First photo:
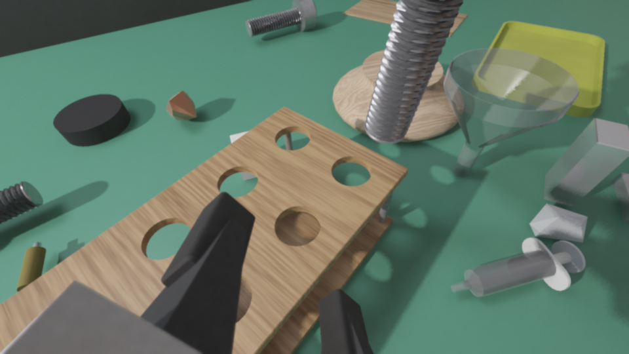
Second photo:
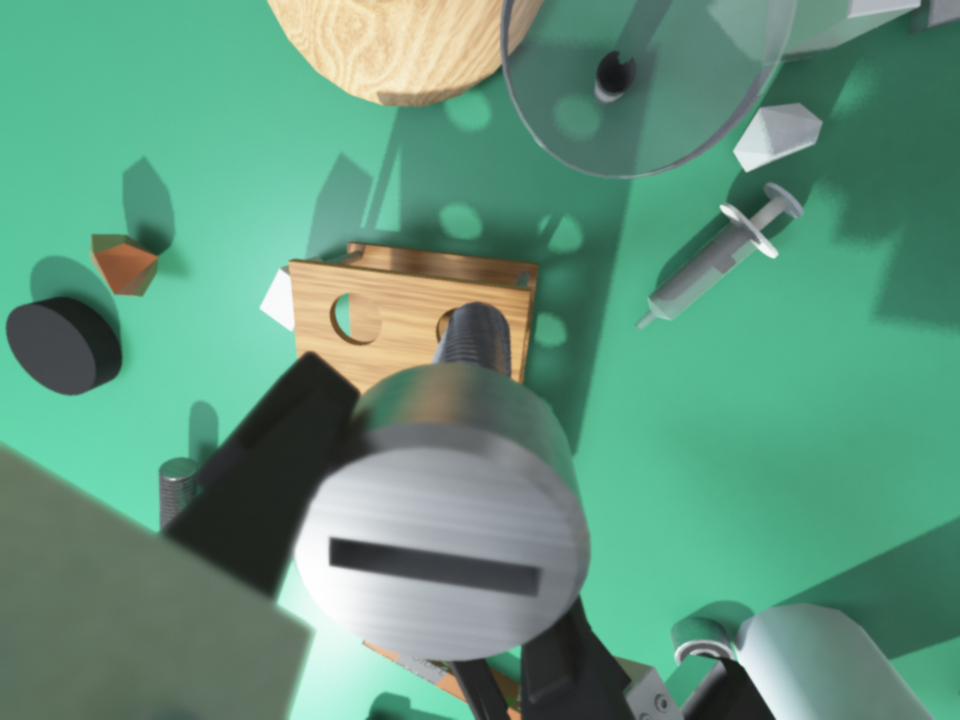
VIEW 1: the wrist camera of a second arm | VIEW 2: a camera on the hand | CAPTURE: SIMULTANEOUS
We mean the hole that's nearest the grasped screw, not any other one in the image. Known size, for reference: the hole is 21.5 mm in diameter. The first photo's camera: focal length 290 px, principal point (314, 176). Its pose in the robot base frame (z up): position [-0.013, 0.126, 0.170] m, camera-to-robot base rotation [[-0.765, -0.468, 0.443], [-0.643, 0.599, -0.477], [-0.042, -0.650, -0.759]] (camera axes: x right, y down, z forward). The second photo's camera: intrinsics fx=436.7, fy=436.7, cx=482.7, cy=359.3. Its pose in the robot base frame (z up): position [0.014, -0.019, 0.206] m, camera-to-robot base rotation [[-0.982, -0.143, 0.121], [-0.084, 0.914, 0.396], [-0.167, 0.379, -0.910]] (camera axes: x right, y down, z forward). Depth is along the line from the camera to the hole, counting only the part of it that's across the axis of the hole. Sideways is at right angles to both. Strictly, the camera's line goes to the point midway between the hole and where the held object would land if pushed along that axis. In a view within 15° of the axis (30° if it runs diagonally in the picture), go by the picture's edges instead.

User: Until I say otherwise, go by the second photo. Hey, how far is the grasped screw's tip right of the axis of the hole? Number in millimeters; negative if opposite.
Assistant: 3.9

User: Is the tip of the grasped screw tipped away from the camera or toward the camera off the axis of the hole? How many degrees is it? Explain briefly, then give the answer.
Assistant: Tip at (478, 331)
50 mm back along its center line: (464, 410)
If it were straight, that would be at (435, 409)
The difference has a component of 13.4 px toward the camera
At about 4.18 px/mm, that's 13.4 / 4.18 = 3.2 mm
Its tail end leans asin(3.2 / 50) = 4° that way, so its tip points away from the camera
So: 4° away

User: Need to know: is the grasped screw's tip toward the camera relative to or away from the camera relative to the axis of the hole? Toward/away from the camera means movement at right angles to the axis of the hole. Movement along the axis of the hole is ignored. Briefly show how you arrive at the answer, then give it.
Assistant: The second photo: tip at (478, 331), hole at (463, 334)
The first photo: tip at (384, 129), hole at (351, 170)
Let g be the gap along the axis, d the offset away from the second photo's camera, and s the offset to the right in the second photo
s ≈ 3.9 mm
In the second photo it looks -3.3 mm out along the axis: 0.39 g + 0.92 d - 0.03 s = -3.3
In the first photo it looks 20.3 mm out along the axis: 0.67 g - 0.41 d - 0.62 s = 20.3
Solving: g = 25.2 mm, d = -14.2 mm
So: Toward

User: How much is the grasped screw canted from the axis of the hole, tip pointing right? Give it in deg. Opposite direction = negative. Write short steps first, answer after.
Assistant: Tip at (478, 331)
50 mm back along its center line: (464, 410)
If it were straight, that would be at (435, 409)
The difference has a component of 24.4 px right
At about 4.88 px/mm, that's 24.4 / 4.88 = 5.0 mm
Its tail end leans asin(5.0 / 50) = 6° that way, so its tip points left
So: -6
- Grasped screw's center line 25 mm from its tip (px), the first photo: (400, 84)
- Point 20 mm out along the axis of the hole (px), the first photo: (353, 142)
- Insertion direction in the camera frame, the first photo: [0.04, 0.65, 0.76]
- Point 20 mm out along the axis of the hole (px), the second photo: (450, 354)
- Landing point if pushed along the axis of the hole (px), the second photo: (490, 309)
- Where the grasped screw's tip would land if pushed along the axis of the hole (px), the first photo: (378, 166)

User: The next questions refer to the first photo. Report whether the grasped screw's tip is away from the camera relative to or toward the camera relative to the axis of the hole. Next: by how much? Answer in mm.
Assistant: 5.4 mm away

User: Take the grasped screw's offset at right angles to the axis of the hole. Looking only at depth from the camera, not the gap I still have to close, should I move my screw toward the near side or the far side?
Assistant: Toward the near side.
